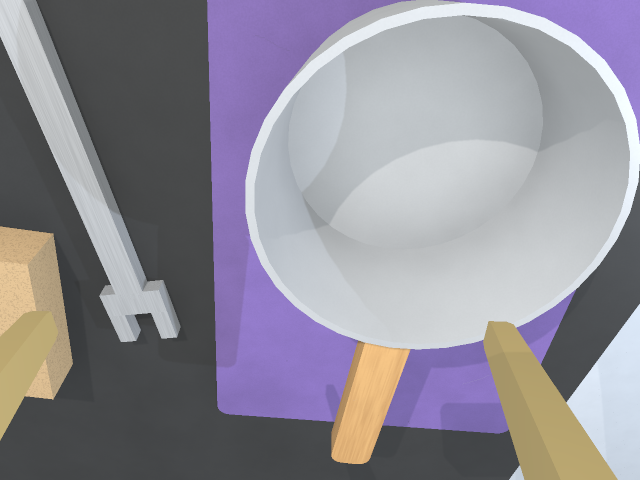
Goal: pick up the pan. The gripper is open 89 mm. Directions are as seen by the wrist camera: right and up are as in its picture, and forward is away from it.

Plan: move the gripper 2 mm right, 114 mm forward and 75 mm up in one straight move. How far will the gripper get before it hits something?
All the way

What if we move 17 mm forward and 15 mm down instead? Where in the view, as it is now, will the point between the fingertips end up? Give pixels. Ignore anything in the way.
(277, 374)

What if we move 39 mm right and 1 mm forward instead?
(456, 326)
